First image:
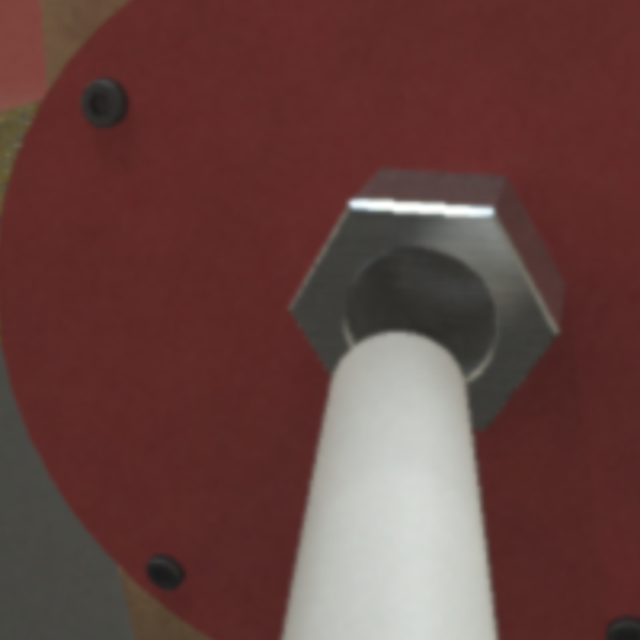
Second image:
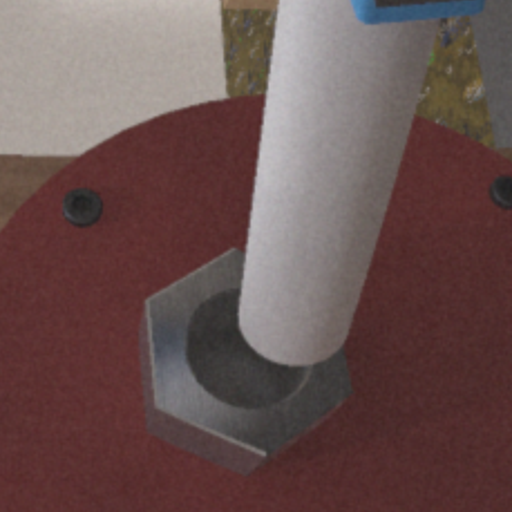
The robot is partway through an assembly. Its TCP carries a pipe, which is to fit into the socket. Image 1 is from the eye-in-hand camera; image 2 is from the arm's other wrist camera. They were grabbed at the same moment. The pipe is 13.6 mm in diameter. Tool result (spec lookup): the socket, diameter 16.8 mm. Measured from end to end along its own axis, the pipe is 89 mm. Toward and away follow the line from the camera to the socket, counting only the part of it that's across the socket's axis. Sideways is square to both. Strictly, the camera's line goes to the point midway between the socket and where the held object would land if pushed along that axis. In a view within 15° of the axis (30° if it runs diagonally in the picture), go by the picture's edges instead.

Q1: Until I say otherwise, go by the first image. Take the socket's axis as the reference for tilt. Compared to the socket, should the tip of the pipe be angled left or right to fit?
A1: Right.

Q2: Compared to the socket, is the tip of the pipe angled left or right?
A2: Left.

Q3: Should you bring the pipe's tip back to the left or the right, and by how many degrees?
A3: The right, 9°

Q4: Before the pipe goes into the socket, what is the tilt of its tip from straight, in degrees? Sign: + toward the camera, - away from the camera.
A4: -8°

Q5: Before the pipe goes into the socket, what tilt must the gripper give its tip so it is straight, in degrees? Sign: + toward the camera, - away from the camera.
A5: +8°

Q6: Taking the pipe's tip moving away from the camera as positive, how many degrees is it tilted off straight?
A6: 8°

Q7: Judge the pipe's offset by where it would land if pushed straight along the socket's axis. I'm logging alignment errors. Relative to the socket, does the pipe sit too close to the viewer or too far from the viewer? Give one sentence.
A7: It sits too far from the viewer.
